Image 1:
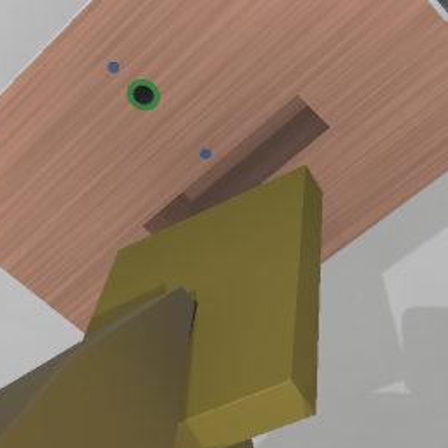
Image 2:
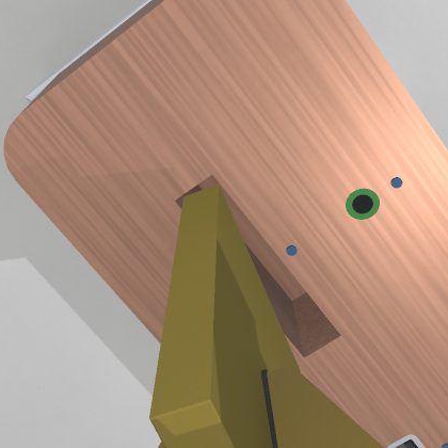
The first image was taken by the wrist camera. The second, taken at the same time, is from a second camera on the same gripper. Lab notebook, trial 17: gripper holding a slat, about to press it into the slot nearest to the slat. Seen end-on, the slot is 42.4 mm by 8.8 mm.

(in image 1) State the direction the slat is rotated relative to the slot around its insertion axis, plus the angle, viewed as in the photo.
clockwise, 14°
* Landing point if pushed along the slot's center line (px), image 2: x=242, y=261
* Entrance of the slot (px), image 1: x=232, y=178
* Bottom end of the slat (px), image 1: x=218, y=221
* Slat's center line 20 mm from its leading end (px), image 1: x=203, y=286
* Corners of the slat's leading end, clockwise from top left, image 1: x=118, y=249, x=305, y=163, x=322, y=191, x=137, y=274
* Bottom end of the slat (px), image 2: x=244, y=286

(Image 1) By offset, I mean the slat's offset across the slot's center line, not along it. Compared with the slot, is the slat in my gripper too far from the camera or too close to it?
It's too far from the camera.

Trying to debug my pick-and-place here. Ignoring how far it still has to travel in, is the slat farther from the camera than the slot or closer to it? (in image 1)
Farther
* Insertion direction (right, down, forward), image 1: [0.05, -0.49, 0.87]
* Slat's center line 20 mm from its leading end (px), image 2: x=247, y=355
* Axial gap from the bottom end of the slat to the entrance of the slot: 9.8 mm
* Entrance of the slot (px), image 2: x=260, y=270
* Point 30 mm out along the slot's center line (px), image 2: x=273, y=365
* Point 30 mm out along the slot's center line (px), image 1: x=208, y=266
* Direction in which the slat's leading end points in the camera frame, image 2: [0.06, -0.34, 0.94]
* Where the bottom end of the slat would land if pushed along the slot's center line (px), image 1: x=225, y=195
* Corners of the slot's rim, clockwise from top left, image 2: x=174, y=200, x=212, y=174, x=341, y=335, x=304, y=357

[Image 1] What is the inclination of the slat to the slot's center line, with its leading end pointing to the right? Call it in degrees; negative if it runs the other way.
-1

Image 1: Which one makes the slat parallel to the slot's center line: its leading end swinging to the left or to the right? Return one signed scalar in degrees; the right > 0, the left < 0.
1

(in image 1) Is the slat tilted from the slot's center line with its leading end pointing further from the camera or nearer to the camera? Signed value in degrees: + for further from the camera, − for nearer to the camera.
-1
